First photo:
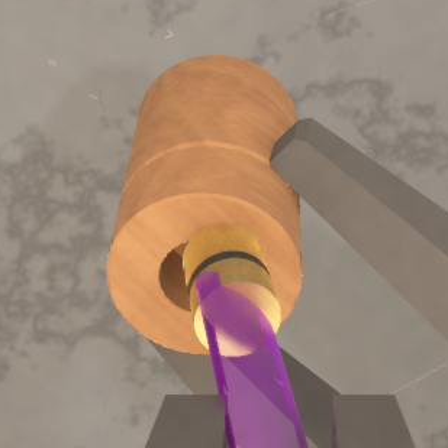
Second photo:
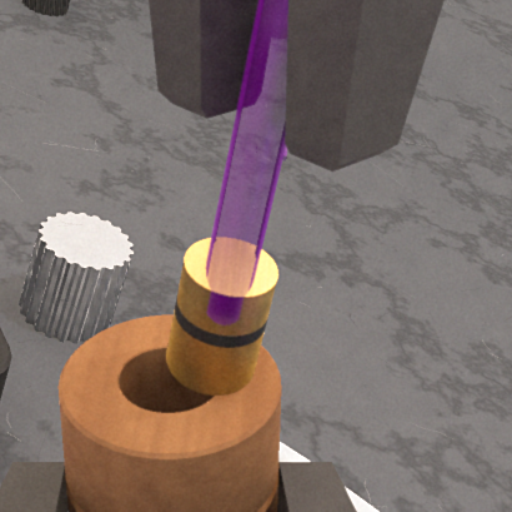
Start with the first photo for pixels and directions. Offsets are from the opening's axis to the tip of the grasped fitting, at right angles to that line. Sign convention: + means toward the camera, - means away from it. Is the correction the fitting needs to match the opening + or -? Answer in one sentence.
The correction is -.
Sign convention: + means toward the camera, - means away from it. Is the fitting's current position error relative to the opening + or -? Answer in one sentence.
The error is +.
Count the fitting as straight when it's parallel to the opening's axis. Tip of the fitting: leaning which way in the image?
Left
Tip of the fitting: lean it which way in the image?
Right
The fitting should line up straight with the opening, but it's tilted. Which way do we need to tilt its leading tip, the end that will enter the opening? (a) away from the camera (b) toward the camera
b
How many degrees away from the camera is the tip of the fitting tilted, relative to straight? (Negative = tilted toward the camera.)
4°
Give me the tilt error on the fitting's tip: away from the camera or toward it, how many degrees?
Away from the camera, 4°
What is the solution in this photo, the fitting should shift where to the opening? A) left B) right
A
